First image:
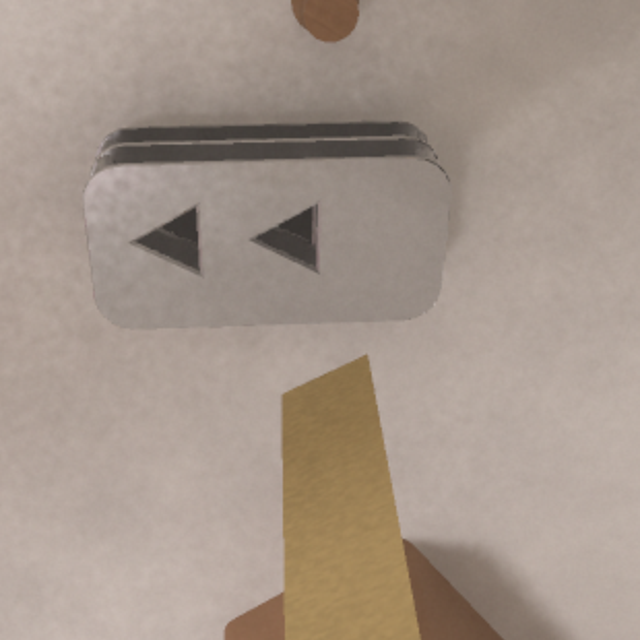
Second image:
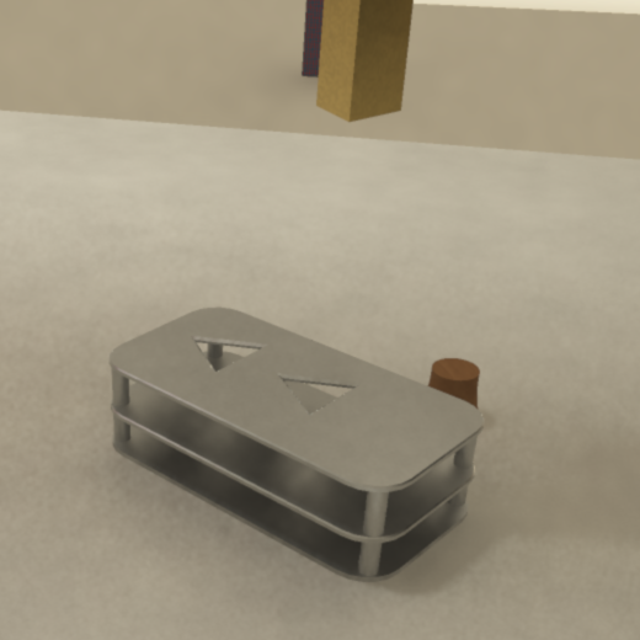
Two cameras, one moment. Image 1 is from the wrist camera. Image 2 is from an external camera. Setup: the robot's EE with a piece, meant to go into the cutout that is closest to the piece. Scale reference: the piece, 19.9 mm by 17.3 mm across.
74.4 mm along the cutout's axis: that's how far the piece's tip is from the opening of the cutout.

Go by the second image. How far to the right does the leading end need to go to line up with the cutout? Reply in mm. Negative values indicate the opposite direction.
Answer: -3.7

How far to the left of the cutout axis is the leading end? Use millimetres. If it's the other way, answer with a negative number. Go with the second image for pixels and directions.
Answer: -3.7

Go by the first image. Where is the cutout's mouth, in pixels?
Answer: (296, 238)

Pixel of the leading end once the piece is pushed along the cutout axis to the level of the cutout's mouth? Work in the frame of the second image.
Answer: (329, 392)

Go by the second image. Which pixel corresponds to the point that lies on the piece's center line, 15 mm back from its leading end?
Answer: (361, 43)

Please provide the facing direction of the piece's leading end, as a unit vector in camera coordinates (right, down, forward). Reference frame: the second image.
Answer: [-0.01, 0.87, 0.49]

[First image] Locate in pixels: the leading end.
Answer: (337, 394)

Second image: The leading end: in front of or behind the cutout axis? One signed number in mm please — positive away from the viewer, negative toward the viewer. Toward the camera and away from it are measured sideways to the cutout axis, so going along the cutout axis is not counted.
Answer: -0.4

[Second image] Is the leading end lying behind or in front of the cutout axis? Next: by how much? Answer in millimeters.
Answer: in front, 0.4 mm

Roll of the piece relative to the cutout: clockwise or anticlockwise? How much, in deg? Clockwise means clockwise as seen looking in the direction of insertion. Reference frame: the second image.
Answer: clockwise, 1°

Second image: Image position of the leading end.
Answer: (355, 112)

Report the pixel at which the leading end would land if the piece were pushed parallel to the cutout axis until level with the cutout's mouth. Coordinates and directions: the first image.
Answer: (308, 232)

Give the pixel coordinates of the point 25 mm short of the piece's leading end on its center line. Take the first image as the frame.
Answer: (345, 471)

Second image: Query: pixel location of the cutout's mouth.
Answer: (316, 390)

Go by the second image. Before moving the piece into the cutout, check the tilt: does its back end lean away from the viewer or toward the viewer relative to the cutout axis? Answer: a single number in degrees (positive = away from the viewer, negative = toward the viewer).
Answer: +5

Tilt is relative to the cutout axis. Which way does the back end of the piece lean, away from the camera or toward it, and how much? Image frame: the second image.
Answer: Away from the camera, 5 degrees.

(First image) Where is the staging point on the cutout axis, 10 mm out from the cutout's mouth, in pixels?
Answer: (298, 255)

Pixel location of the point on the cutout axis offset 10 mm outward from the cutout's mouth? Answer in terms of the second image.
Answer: (318, 357)

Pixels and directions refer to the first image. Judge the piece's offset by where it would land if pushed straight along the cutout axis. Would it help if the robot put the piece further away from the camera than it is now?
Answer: Yes

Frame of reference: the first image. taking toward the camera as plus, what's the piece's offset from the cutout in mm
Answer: +1.2 mm
